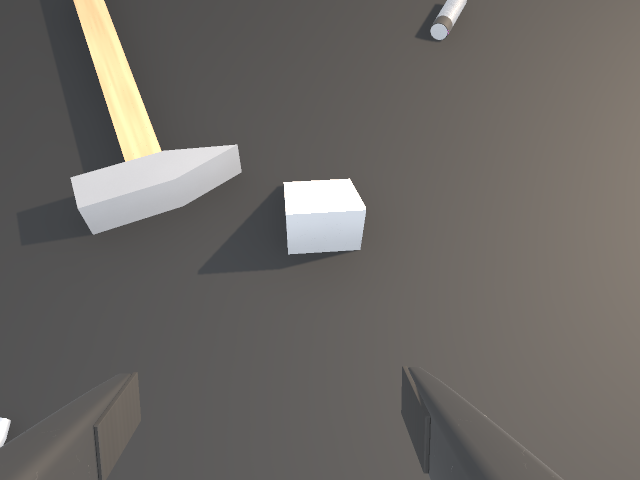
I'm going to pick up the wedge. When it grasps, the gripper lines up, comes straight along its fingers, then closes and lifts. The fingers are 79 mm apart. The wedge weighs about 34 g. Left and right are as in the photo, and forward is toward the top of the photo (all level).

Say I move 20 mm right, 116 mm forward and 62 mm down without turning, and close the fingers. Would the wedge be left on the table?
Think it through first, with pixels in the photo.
Open fingertips: (253, 216) and (402, 214)
Their height above the table: 17 mm
Way in: clear.
The fingers overlap it by 21 mm from their tips.
Width at the pads: 39 mm
Once gripped, the pads press on it head-on.
Weight: about 34 g
Center of mass: (322, 212)
The pads can hold that.
Answer: No
